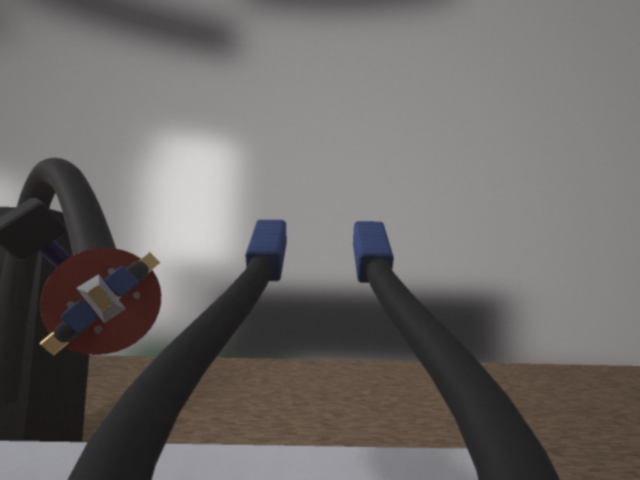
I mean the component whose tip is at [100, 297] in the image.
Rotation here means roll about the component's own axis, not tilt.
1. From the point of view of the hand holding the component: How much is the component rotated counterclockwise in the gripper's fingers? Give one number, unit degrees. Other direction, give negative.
8.2
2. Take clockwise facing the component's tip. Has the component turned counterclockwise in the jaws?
no
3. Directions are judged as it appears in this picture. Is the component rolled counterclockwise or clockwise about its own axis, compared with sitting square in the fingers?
clockwise
